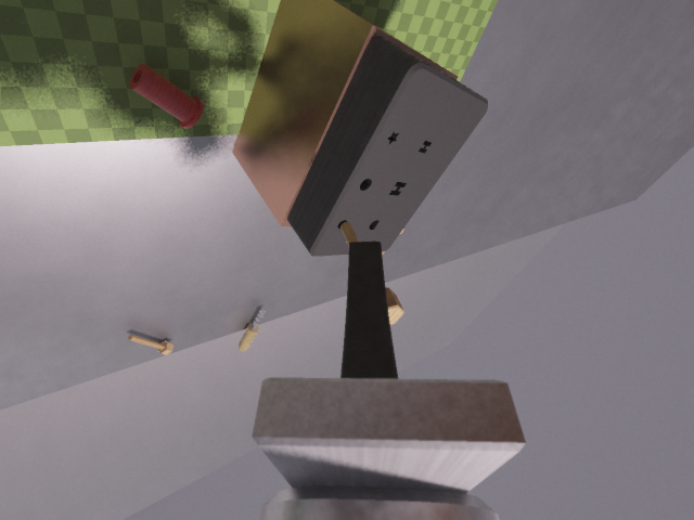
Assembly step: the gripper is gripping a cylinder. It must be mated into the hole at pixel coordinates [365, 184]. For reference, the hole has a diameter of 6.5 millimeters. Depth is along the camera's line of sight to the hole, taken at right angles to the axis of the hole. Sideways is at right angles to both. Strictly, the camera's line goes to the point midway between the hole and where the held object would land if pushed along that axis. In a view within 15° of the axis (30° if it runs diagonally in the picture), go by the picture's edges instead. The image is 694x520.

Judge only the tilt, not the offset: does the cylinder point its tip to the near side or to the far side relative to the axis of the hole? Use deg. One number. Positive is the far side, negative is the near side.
+13.8
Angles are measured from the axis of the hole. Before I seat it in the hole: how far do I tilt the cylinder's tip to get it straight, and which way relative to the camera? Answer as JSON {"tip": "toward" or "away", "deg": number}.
{"tip": "toward", "deg": 13.8}
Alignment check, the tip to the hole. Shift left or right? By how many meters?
Right, 0.0185 m
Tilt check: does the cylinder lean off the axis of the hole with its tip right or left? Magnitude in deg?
Right, 8.7 deg
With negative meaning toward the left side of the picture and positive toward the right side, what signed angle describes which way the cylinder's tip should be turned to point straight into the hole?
-8.7°
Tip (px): (345, 226)
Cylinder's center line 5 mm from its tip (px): (349, 234)
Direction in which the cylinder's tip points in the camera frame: [-0.28, -0.69, 0.66]
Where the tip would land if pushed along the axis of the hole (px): (328, 204)
